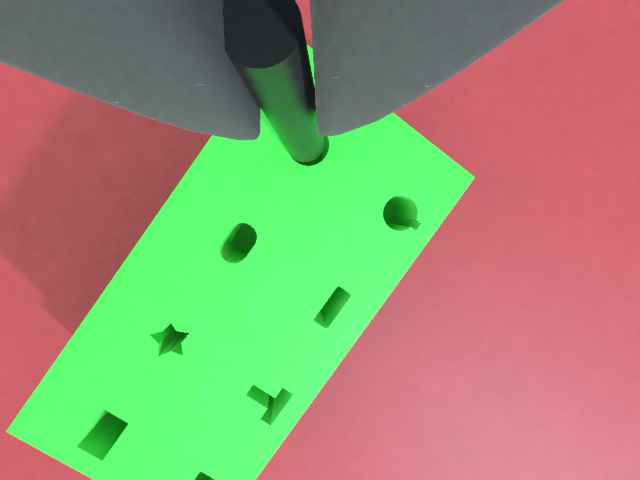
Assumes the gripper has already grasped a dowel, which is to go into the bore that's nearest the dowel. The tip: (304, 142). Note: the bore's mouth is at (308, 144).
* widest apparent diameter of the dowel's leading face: 39 px
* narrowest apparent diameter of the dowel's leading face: 38 px
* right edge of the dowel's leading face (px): (324, 142)
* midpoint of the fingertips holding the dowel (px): (288, 108)
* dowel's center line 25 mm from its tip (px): (291, 107)
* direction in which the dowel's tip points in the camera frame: [0.07, 0.00, 1.00]

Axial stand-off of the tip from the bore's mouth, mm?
Unclear when looking along the axis: roughly 0 to 10 mm. A side view would help.
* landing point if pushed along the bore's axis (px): (304, 143)

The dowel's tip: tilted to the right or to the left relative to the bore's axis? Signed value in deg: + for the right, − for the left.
8

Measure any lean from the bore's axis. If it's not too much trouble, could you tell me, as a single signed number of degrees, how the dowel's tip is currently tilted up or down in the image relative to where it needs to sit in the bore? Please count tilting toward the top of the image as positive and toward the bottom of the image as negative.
-5°

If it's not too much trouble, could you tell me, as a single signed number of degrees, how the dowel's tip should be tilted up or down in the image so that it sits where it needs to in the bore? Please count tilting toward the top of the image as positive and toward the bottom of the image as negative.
+5°

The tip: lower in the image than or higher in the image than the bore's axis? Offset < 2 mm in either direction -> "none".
none

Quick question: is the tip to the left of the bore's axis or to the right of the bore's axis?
left

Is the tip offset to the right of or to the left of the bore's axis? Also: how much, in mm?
0.9 mm left
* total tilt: 10°
